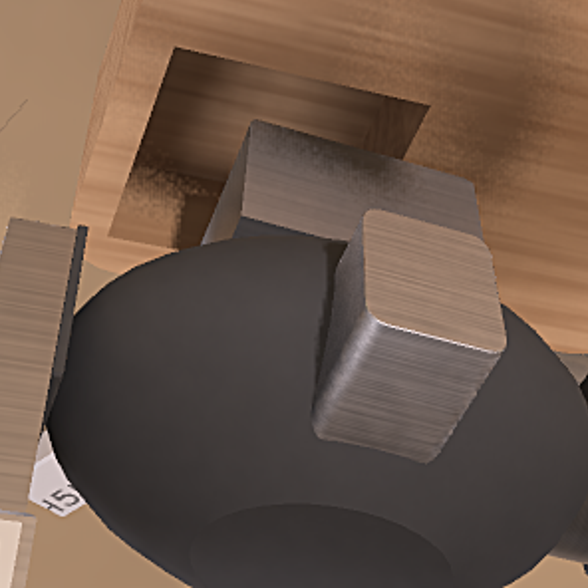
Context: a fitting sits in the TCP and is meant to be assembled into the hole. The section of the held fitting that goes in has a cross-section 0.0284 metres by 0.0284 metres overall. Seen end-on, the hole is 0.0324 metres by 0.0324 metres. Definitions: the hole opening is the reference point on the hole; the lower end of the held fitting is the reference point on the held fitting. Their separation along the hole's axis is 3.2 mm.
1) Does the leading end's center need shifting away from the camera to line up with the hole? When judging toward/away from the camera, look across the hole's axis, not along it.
No

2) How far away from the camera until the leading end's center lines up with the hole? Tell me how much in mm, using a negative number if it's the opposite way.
-6.8

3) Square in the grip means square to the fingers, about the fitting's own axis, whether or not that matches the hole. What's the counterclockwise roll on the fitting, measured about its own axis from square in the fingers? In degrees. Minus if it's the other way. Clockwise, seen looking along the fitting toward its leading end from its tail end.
0

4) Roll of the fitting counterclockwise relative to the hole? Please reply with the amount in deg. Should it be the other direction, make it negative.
0

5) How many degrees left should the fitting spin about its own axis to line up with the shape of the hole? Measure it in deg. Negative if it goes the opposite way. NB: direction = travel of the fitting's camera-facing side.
0

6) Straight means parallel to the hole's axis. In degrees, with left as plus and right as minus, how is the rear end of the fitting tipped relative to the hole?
+4°

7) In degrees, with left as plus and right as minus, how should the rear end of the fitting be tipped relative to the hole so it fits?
-4°

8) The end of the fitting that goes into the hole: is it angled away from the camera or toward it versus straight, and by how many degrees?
Away from the camera, 3°

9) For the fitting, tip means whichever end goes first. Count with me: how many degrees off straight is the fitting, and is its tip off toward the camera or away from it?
3 degrees, away from the camera.

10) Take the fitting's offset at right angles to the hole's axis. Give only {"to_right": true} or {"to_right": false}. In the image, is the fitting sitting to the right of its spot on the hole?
{"to_right": true}

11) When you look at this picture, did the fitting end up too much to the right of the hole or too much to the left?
right

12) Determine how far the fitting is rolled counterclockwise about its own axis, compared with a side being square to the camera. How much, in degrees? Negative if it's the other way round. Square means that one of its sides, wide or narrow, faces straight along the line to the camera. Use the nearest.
-19
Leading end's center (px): (324, 226)
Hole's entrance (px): (264, 172)
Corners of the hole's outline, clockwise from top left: (174, 46), (430, 105), (340, 279), (106, 236)
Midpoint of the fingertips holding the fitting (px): (339, 337)
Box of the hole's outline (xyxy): [106, 46, 430, 279]
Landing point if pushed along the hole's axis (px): (322, 207)
